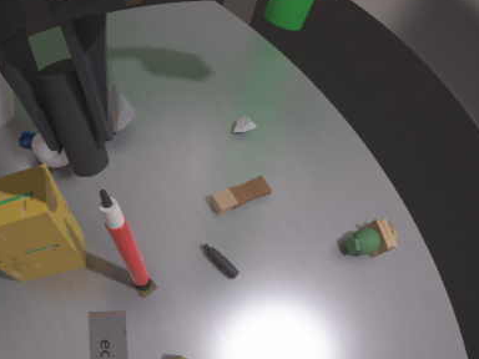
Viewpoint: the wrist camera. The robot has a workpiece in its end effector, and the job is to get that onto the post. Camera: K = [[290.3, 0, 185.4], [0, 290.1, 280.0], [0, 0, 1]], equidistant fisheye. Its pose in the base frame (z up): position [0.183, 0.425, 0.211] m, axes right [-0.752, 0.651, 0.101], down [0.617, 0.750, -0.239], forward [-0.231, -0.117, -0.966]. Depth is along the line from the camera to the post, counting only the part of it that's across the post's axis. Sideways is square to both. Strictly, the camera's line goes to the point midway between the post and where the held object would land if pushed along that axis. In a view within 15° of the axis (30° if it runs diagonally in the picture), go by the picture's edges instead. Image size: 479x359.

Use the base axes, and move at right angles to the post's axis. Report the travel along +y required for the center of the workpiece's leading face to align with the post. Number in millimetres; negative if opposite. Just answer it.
-4.4
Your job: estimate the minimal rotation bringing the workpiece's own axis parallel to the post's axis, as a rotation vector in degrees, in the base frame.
[1, 2, 1]
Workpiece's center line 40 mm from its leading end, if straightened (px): (54, 72)
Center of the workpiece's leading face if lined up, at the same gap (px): (88, 157)
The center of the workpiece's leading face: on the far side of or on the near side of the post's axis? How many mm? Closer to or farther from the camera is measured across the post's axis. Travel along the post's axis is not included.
Near side, 4.8 mm
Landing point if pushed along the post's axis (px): (105, 198)
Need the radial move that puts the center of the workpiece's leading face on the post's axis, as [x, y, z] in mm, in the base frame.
[-1.3, -4.4, -1.1]
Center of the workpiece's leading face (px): (90, 164)
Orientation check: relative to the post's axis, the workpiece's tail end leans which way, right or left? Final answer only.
Right
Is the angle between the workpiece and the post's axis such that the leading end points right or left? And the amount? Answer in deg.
Left, 3 deg
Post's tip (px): (102, 191)
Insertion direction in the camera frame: [0.05, 0.41, 0.91]
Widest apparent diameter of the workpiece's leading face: 38 px
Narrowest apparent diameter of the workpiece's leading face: 23 px
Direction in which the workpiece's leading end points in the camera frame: [0.01, 0.42, 0.91]
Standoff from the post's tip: 20.8 mm
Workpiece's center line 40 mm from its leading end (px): (60, 70)
